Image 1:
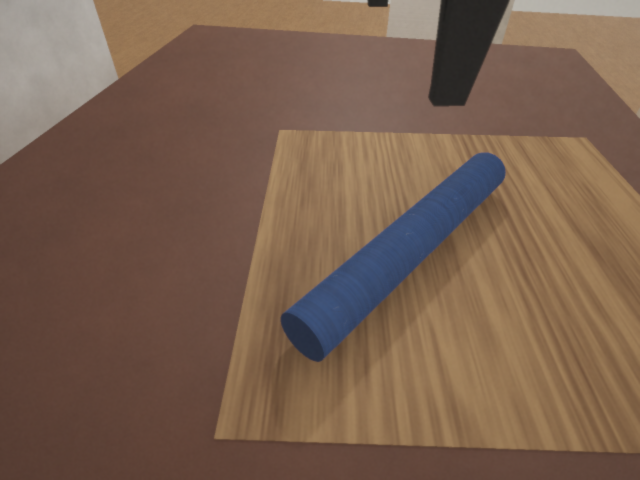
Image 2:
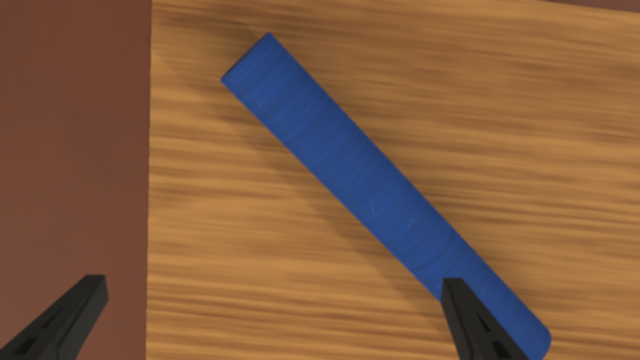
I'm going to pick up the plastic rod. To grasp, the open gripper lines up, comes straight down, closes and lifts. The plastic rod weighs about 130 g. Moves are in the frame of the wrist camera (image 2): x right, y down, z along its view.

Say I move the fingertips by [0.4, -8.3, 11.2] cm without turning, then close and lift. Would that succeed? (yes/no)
no

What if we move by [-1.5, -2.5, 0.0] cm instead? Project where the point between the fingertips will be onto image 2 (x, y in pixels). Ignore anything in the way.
[216, 192]

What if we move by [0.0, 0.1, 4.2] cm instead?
[284, 268]

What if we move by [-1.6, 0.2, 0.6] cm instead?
[216, 291]

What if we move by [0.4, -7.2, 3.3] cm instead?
[296, 35]

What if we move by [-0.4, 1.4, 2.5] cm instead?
[266, 321]

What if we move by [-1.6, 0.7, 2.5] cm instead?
[225, 295]
